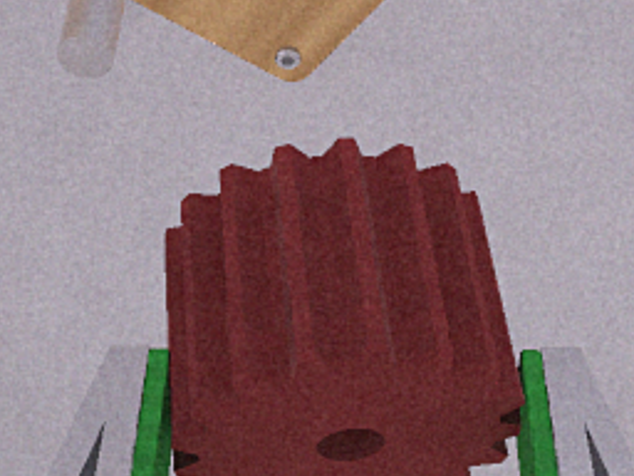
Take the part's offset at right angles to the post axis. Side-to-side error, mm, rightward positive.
25 mm
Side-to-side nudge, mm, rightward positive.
-25 mm
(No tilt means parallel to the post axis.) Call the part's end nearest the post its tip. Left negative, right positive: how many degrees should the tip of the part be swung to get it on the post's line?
7°
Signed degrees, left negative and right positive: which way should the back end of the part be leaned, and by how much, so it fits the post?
-7°
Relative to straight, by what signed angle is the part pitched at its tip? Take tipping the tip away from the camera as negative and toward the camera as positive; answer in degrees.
+3°
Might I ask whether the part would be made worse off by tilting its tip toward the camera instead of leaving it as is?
Yes
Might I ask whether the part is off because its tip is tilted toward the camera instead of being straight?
Yes
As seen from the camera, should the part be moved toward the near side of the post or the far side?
near
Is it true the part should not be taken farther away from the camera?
Yes
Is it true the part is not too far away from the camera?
No
